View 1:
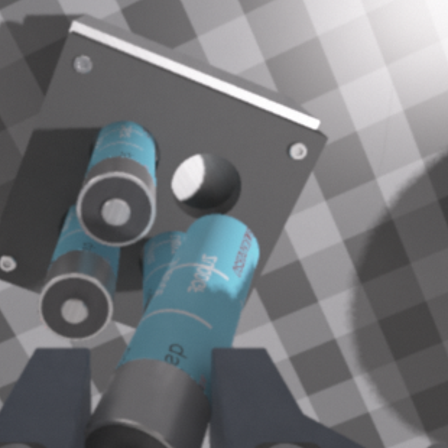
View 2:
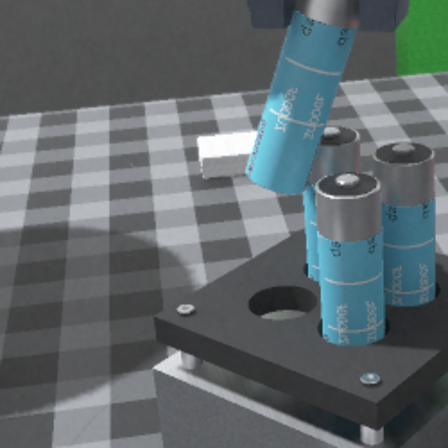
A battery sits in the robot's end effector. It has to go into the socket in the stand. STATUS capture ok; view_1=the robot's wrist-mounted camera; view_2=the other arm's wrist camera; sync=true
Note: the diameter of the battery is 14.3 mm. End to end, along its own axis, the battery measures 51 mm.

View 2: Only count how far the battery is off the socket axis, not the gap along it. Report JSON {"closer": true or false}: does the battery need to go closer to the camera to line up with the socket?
{"closer": true}

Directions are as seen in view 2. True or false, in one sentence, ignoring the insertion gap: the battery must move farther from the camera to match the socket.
False, it must not move farther from the camera.

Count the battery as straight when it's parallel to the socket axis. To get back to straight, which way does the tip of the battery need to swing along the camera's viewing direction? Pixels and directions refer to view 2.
Away from the camera

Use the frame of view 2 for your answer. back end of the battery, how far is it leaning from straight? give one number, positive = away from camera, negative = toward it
+2°

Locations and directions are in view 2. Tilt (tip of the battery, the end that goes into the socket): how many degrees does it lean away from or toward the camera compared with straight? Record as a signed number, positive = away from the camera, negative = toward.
-2°

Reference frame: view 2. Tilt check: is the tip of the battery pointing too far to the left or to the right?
left

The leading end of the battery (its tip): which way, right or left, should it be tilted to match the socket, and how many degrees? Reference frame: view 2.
Right, 20°

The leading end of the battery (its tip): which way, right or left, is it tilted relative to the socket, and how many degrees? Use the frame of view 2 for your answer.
Left, 20°
